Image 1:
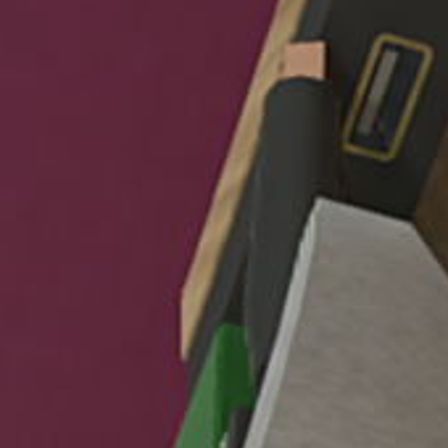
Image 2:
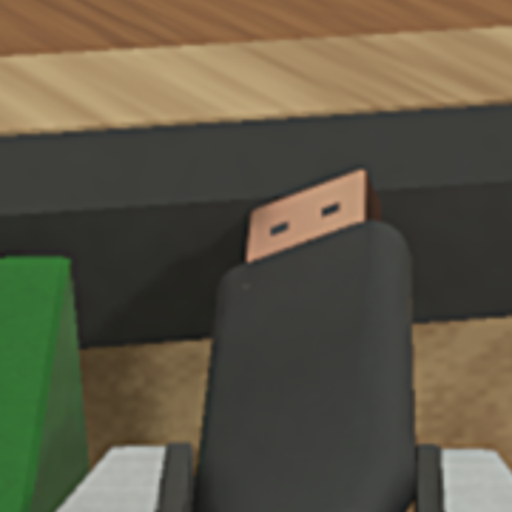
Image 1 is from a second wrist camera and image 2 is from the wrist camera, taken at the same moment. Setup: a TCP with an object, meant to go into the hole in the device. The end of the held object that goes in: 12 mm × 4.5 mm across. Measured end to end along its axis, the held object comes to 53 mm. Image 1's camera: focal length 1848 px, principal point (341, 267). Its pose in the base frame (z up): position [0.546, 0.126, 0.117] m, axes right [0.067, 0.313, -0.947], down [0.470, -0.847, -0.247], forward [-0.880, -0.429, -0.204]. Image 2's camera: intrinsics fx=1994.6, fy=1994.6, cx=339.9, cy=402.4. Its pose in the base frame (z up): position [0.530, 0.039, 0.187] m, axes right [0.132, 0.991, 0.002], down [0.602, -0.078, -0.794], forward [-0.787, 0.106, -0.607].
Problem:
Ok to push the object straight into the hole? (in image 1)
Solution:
No. Tilt the object's rear end 6 deg right and 6 deg closer to the camera, pivoting on its leading end. Roll it 23 deg clockwise, as seen from its rear end. Shift the object 8 mm right and 3 mm farther from the camera. Then slide it straight in.
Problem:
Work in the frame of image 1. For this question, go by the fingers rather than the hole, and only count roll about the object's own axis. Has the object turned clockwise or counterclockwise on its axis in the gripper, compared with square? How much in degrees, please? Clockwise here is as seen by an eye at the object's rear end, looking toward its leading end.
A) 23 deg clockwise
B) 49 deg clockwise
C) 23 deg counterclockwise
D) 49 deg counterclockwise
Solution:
C
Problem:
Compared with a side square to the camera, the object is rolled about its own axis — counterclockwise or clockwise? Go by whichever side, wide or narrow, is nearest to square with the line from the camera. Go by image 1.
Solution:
Counterclockwise
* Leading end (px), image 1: (310, 93)
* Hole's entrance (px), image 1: (385, 98)
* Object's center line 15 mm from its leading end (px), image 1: (306, 170)
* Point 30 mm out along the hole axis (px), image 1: (414, 226)
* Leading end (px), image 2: (316, 208)
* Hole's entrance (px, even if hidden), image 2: (327, 270)
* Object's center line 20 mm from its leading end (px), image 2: (311, 321)
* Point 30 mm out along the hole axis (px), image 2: (371, 458)
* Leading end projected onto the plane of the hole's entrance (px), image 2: (314, 201)
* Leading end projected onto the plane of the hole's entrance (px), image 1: (309, 88)
